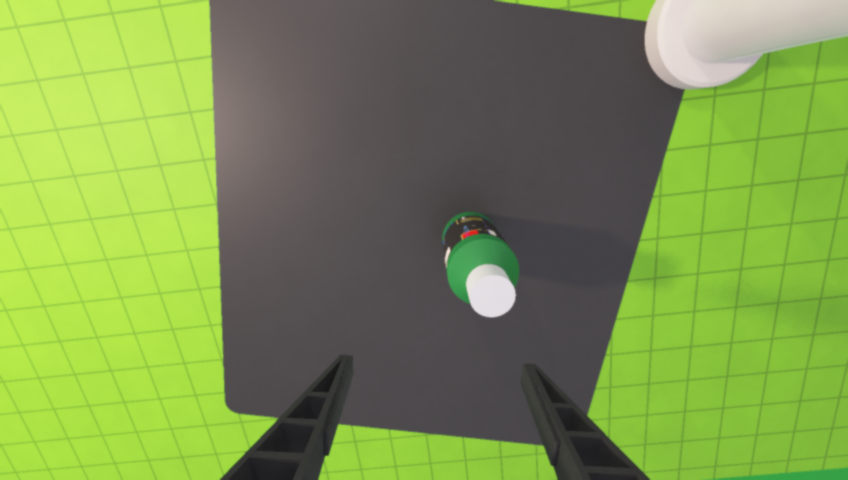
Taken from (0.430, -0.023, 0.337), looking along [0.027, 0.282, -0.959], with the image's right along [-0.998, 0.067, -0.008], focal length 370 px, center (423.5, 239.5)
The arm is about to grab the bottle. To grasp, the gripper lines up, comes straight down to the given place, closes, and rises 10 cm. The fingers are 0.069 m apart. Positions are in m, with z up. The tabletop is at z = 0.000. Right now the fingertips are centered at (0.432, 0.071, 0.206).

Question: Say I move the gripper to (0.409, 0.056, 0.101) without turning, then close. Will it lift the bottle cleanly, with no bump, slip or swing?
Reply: No

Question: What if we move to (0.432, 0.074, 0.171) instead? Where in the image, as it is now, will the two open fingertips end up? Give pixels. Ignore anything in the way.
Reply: (367, 327) and (504, 334)

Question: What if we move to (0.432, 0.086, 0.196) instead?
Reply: (361, 380) and (515, 387)
